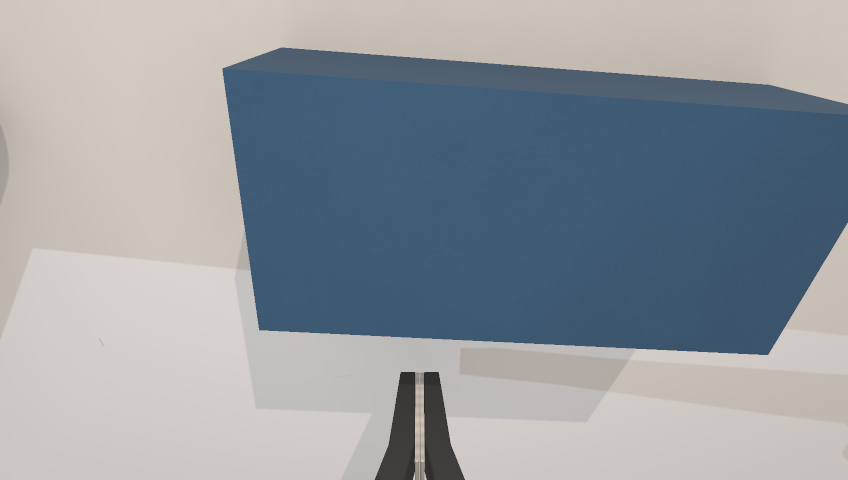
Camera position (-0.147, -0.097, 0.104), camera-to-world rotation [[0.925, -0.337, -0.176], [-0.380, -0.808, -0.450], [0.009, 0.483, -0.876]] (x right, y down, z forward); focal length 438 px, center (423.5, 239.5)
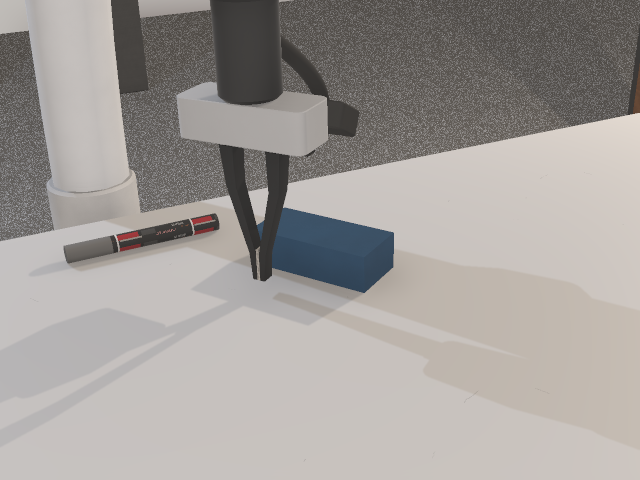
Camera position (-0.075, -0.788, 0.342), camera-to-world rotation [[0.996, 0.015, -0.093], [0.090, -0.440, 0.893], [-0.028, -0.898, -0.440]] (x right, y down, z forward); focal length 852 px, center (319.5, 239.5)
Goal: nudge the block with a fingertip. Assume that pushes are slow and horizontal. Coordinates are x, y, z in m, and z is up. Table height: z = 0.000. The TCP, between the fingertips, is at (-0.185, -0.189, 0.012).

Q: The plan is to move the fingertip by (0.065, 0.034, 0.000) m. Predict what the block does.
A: It slides, and turns counterclockwise by about 25° (seen from above).
